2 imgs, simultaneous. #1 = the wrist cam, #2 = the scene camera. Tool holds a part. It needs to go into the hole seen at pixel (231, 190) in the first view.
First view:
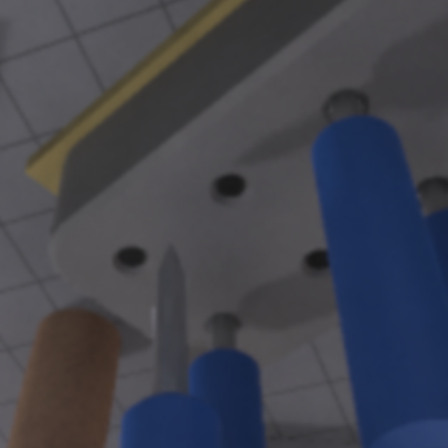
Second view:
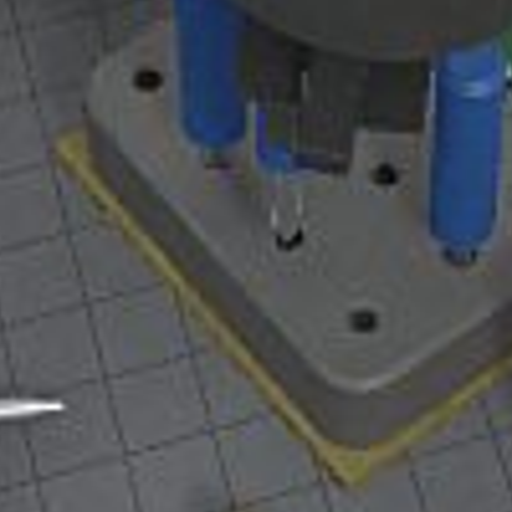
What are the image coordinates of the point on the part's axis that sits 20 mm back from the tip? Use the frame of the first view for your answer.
(170, 342)
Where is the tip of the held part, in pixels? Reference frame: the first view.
(170, 245)
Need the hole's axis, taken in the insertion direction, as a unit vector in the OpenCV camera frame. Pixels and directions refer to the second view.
[-0.08, 0.62, 0.78]
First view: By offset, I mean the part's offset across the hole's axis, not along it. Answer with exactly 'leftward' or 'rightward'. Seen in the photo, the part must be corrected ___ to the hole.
rightward
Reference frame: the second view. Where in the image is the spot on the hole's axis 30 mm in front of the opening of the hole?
(287, 151)
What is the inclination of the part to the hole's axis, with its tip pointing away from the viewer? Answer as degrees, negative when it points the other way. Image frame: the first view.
-1.7
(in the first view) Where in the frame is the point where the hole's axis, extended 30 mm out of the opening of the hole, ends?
(238, 319)
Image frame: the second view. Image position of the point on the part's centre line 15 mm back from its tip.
(288, 201)
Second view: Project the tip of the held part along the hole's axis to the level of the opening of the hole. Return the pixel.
(287, 277)
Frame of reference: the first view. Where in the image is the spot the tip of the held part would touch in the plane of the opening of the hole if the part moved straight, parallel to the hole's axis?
(171, 194)
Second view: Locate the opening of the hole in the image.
(288, 234)
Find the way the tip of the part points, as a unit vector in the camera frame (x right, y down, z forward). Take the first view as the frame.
[0.00, -0.67, 0.74]
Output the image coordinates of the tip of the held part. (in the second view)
(286, 243)
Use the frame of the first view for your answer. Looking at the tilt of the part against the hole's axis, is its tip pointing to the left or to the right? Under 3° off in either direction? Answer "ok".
ok
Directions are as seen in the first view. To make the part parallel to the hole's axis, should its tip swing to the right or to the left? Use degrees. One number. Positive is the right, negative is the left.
0.8
